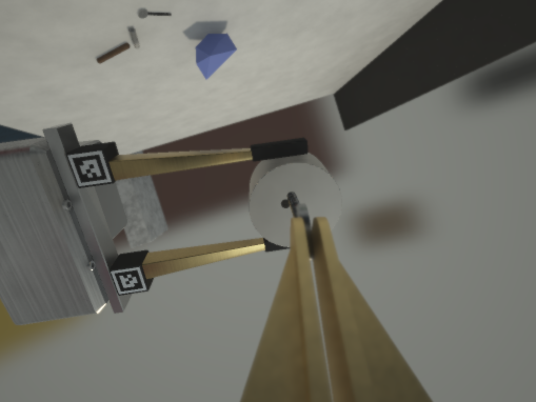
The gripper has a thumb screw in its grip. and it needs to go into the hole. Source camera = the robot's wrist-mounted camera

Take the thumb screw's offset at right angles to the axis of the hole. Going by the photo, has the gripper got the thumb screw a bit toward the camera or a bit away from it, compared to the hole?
A bit toward the camera, 9.8 mm.

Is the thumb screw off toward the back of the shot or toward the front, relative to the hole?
Toward the front

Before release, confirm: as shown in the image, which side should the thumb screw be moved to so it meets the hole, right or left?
Left

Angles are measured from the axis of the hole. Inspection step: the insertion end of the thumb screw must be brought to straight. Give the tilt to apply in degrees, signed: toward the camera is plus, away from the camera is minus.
7°

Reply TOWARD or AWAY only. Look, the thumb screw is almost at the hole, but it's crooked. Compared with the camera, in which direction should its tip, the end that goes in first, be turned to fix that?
TOWARD

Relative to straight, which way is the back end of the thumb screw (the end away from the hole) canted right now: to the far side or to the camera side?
Camera side
